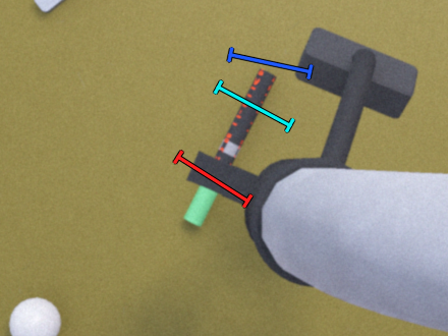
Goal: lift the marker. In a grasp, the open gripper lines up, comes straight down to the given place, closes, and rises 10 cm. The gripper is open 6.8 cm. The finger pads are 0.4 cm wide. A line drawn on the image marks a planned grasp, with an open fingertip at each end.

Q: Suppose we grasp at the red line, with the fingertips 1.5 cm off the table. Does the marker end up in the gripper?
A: No
